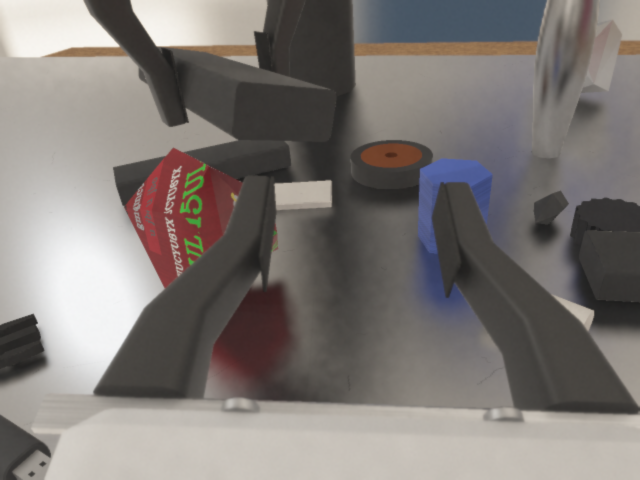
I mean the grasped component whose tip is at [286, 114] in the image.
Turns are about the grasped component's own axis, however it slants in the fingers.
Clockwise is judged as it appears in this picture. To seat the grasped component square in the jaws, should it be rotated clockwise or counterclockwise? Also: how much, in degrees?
counterclockwise, 16°
